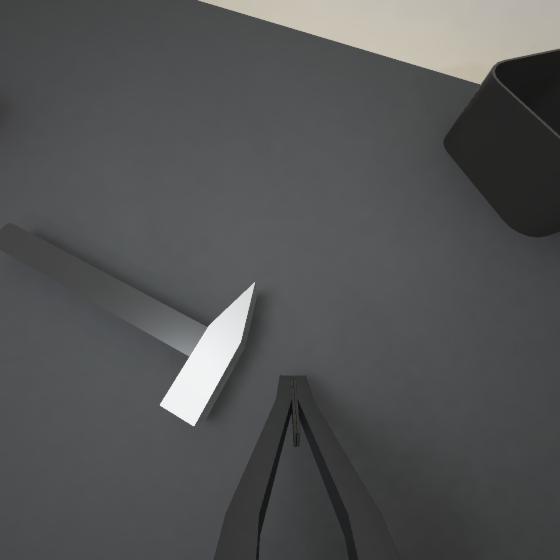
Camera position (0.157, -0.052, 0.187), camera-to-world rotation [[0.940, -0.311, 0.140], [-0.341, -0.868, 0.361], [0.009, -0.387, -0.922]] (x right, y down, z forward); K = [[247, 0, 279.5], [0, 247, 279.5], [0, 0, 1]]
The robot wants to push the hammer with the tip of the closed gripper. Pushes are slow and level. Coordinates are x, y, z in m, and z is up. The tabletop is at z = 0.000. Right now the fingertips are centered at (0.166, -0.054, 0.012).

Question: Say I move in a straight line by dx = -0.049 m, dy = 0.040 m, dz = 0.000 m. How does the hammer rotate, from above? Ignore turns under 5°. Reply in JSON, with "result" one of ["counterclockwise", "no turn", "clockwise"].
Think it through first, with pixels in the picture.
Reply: The push goes from (292, 381) to (205, 348).
In the picture, it goes mostly left.
The center of mass is at (200, 347).
The push's line passes through the center of mass.
Pushing left, through the center of mass, slides it with almost no turn.
Answer: {"result": "no turn"}

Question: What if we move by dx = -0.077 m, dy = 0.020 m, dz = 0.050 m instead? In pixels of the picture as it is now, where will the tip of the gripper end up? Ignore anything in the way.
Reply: (125, 399)

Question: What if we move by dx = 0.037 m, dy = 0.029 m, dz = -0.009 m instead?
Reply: (323, 325)

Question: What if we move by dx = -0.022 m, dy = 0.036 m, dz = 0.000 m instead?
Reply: (245, 341)
